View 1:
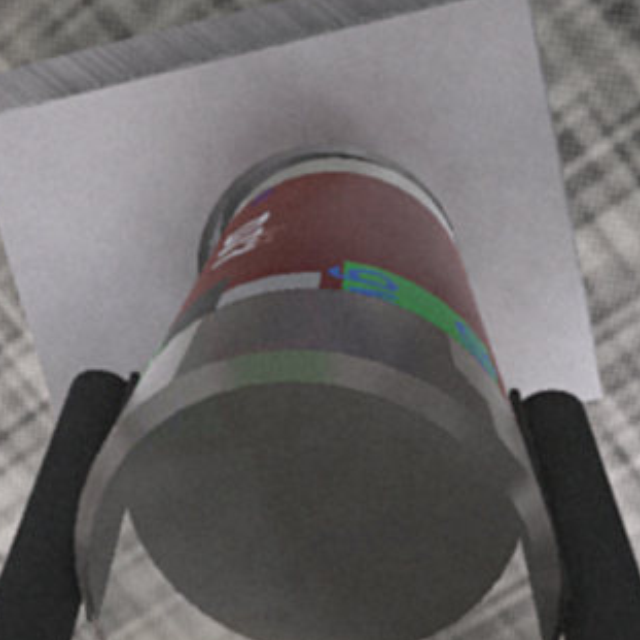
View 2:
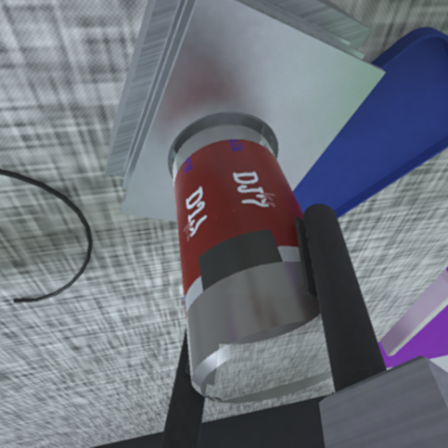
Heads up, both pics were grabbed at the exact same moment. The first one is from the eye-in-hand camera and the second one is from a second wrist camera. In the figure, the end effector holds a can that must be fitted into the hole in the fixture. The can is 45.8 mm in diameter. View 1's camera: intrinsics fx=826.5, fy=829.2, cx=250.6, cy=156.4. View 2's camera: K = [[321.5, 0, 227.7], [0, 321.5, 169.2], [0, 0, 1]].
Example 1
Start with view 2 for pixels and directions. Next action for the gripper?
Tilt the can's back end 3° away from the camera, pivoting on its leading end. Shift the can 1.2 mm right and 1.9 mm towards the camera. Then push it straight in.
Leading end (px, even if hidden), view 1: [337, 272]
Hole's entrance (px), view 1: [326, 273]
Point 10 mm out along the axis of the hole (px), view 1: [326, 290]
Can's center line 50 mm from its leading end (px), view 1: [325, 399]
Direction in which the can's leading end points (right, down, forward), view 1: [0.14, -0.21, 0.97]
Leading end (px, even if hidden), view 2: [223, 165]
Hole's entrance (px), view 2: [224, 159]
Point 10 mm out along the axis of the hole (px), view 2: [228, 174]
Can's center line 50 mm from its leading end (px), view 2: [248, 255]
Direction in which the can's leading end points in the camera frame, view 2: [-0.19, -0.63, 0.76]
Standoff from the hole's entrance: 1.2 mm
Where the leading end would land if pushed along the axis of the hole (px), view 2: [222, 163]
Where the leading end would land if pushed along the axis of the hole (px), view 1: [337, 270]

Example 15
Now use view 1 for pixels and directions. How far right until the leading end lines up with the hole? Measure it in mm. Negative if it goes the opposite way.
-2.2

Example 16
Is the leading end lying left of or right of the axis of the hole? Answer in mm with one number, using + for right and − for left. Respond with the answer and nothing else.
2.2
